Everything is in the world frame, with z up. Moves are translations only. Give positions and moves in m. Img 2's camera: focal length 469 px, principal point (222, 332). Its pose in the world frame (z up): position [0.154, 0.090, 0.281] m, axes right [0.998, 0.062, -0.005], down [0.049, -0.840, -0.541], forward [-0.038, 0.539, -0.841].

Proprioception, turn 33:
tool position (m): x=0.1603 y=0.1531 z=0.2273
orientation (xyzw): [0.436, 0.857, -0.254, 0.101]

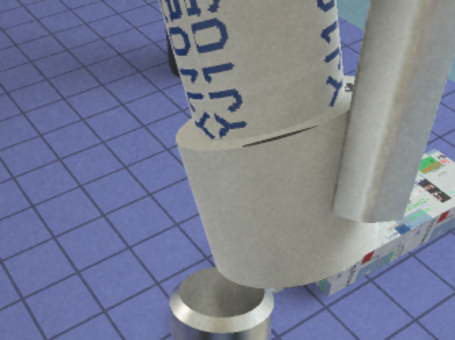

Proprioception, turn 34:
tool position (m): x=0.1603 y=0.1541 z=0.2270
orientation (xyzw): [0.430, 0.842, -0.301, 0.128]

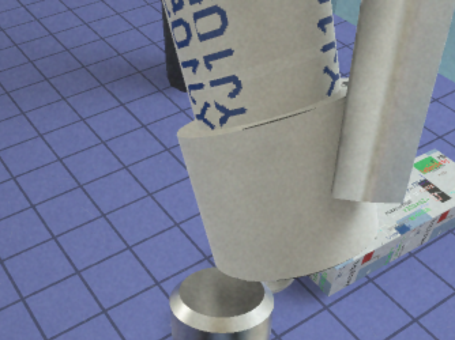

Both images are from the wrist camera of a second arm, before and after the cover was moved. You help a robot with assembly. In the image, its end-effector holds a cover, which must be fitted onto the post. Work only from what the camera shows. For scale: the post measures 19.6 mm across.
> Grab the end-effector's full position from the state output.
x=0.1603 y=0.1541 z=0.2270
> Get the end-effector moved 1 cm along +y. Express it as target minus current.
x=0.0000 y=0.0100 z=0.0000
